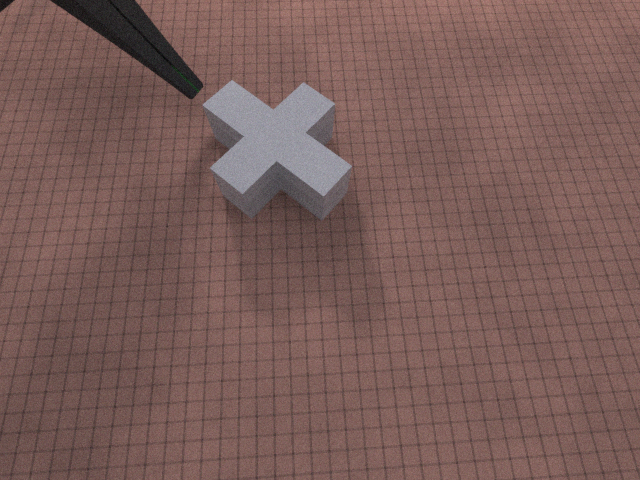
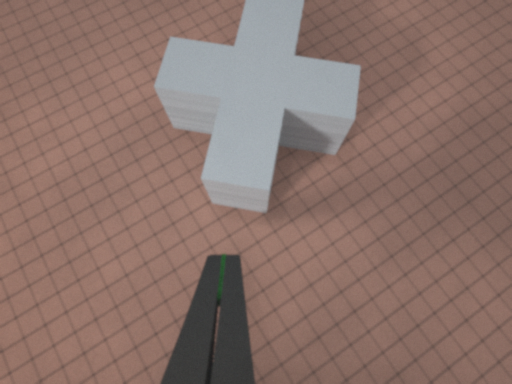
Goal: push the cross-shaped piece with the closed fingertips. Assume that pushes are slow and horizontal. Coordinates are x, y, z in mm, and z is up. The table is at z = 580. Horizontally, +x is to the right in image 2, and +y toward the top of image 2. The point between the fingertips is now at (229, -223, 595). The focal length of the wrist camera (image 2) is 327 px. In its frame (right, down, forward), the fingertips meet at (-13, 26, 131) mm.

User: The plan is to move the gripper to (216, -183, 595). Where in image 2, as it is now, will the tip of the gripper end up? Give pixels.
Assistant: (197, 166)

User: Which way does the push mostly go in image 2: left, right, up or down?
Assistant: up

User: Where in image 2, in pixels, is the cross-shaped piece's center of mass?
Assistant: (258, 99)

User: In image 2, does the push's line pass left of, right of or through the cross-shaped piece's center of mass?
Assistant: Left of it

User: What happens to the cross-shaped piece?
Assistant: It slides, and turns clockwise by about 10° (seen from above).

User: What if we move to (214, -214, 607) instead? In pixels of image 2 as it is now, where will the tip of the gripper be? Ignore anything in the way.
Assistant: (180, 230)

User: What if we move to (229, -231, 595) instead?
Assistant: (222, 278)
